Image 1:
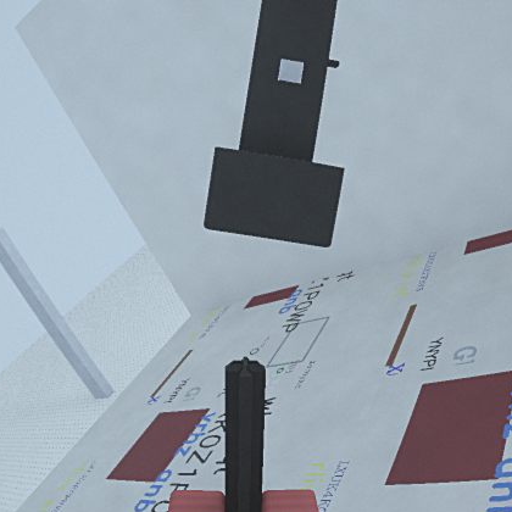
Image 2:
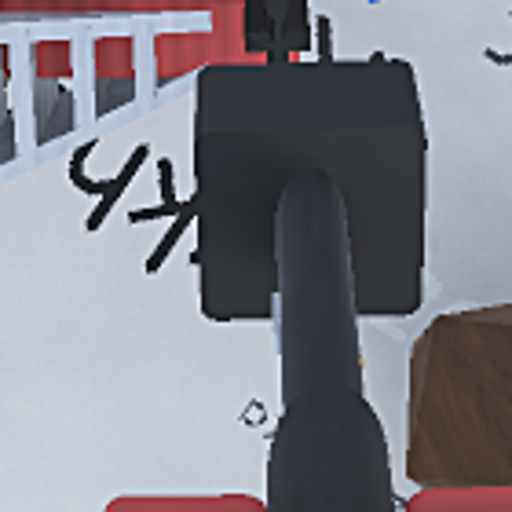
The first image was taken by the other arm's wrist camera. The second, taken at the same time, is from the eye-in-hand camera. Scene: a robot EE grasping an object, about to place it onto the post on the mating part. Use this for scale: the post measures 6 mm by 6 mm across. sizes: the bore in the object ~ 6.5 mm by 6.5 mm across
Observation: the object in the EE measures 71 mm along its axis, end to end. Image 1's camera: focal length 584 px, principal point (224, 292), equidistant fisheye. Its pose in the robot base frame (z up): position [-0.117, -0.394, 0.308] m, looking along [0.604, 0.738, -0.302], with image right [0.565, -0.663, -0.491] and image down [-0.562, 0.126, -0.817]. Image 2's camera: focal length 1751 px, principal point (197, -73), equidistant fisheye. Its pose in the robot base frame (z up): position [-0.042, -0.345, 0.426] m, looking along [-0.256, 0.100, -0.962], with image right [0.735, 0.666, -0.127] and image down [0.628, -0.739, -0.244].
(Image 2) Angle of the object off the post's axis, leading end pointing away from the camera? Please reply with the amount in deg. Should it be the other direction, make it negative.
-9
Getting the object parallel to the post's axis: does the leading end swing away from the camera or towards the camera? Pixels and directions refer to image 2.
away
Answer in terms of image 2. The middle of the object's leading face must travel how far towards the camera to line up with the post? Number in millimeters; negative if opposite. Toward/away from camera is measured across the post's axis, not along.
3
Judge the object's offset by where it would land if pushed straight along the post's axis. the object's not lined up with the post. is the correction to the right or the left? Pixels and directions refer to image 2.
to the left
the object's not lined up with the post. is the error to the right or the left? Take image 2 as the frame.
to the right
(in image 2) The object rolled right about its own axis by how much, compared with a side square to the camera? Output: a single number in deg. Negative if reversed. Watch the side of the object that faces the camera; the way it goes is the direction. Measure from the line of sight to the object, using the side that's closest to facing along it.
3
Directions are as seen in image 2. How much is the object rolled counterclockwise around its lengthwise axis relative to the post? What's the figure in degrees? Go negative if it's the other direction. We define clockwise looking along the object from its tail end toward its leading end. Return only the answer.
0
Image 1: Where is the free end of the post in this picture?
(245, 360)
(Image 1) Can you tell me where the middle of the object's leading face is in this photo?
(263, 229)
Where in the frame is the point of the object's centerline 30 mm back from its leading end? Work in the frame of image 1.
(296, 22)
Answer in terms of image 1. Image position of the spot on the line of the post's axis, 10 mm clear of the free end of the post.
(246, 295)
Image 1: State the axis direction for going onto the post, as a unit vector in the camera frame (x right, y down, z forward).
[0.00, 0.97, 0.25]
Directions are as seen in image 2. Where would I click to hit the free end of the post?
(277, 46)
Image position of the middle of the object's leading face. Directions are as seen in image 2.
(305, 153)
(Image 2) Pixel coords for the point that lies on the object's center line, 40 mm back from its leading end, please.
(329, 493)
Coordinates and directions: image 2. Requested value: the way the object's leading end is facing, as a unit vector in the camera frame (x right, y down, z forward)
[0.02, -0.40, 0.92]
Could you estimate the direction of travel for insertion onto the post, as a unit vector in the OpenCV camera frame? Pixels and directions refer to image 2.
[0.03, -0.26, 0.96]
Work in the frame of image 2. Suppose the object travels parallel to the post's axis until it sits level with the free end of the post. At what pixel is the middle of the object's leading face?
(299, 72)
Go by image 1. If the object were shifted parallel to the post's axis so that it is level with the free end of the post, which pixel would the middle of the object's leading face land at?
(261, 356)
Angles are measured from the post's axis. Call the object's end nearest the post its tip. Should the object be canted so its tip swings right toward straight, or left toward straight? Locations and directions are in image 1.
Right
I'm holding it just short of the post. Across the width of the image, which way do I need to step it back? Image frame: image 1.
To the left.
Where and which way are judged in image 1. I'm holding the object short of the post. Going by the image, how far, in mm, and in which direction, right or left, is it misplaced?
2 mm, right
